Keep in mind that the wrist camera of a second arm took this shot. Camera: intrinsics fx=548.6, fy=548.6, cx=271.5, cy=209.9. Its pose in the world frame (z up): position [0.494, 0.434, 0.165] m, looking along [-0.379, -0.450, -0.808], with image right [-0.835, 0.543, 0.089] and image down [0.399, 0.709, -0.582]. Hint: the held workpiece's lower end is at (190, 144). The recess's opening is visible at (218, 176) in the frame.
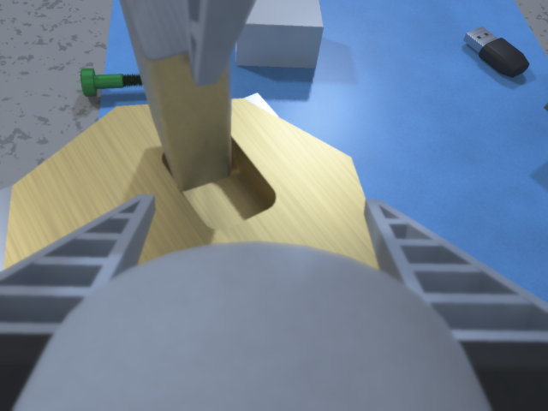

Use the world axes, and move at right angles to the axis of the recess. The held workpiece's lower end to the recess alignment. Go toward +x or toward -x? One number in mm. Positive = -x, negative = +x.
+3
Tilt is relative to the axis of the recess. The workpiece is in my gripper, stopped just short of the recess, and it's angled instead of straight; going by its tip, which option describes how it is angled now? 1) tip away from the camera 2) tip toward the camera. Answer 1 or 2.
1
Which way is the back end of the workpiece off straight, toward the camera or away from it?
Toward the camera, by 17.0°.
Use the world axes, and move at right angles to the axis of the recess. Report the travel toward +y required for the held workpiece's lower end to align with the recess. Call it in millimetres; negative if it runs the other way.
+12
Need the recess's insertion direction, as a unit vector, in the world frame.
[0.00, 0.00, -1.00]
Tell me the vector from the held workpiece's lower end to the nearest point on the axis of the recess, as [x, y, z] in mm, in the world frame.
[-2.9, 11.8, 0.0]
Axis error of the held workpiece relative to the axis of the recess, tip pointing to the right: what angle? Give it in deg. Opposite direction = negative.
+2.0
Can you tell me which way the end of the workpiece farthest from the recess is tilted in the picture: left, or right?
Left
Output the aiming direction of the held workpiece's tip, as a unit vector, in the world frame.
[-0.17, -0.24, -0.96]
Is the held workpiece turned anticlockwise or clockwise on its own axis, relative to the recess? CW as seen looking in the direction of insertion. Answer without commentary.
Clockwise
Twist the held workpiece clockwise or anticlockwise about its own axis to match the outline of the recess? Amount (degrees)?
10.4 deg anticlockwise
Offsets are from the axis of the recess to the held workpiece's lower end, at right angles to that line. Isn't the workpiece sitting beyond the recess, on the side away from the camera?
Yes
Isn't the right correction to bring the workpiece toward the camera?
Yes
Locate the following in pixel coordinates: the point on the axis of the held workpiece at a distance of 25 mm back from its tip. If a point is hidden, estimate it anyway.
(184, 102)
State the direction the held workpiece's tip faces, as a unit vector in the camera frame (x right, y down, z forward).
[-0.07, 0.32, 0.95]
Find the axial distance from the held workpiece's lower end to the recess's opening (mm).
5
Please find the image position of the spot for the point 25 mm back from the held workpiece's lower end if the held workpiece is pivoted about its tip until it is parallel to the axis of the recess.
(188, 80)
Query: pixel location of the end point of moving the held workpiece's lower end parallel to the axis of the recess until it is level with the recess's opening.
(191, 154)
